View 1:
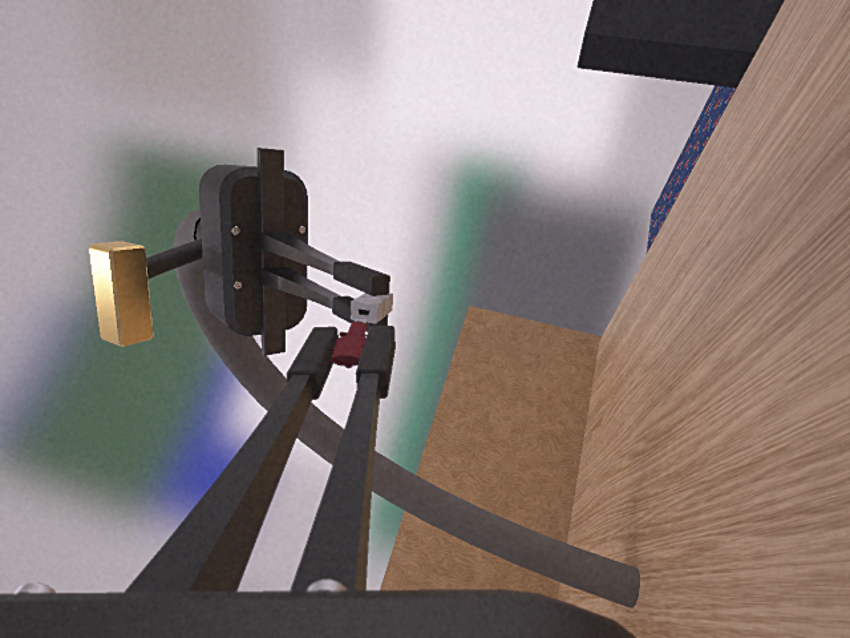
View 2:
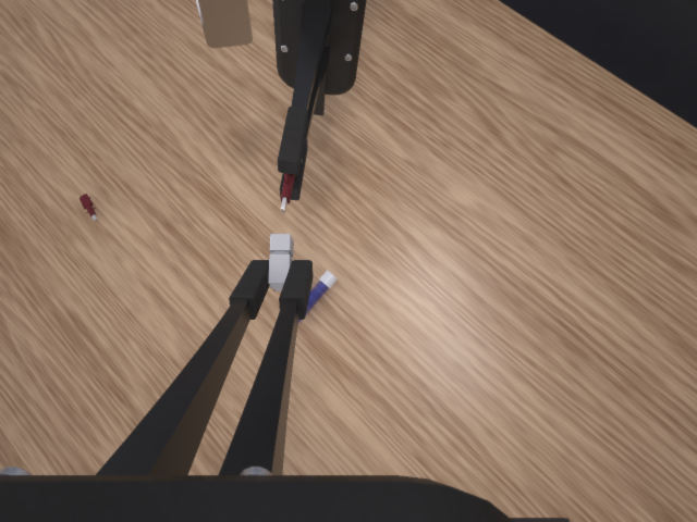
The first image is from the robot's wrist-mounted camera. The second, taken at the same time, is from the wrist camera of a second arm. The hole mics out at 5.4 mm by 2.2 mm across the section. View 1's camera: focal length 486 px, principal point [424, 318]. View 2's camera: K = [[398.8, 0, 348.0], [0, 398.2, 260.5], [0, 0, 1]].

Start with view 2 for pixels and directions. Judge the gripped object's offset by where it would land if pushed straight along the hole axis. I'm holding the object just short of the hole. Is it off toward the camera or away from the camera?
It's off away from the camera.
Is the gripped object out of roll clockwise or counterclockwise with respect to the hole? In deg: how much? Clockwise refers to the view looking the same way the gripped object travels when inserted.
Can't tell exactly from this view: somewhere between 14° clockwise and 18° counterclockwise. I'd look again from closer, or from another side.
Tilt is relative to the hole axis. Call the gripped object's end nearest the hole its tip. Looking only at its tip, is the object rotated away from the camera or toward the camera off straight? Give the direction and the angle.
Toward the camera, 13°
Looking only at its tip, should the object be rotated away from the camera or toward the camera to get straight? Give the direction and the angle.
Away from the camera, 13°
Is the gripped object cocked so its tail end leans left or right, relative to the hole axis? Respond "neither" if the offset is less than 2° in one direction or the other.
right
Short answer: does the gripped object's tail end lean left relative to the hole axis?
no
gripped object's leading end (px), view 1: [361, 320]
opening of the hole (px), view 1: [363, 312]
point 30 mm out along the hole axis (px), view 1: [334, 332]
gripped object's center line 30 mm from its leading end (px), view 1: [349, 352]
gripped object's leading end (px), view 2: [283, 211]
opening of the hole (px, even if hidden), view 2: [282, 237]
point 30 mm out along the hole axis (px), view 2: [285, 176]
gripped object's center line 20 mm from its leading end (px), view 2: [289, 178]
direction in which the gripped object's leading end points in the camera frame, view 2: [-0.08, 0.88, -0.47]
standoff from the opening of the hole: 14 mm
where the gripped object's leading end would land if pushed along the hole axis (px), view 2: [282, 240]
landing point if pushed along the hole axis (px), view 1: [373, 311]
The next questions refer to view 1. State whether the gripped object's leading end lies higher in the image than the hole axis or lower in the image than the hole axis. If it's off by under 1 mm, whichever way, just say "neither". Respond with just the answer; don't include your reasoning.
neither
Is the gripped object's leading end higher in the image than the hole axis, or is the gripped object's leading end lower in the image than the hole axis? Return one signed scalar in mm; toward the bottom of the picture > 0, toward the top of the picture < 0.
-1
